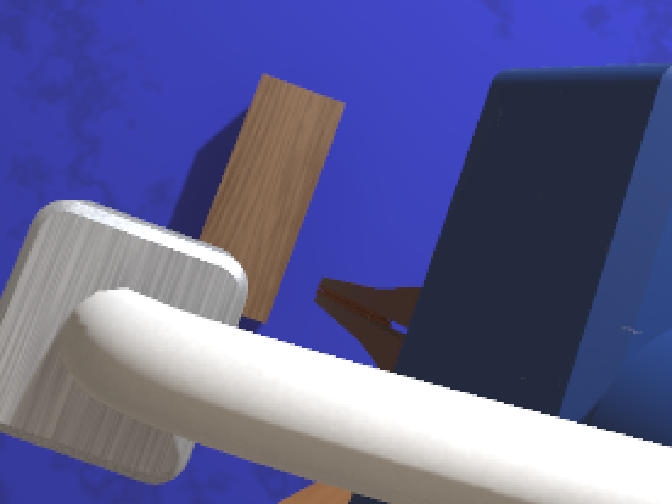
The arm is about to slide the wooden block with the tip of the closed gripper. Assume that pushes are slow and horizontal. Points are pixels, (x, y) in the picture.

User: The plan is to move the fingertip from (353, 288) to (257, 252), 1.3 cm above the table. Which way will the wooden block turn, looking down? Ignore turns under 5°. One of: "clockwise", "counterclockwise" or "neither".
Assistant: clockwise
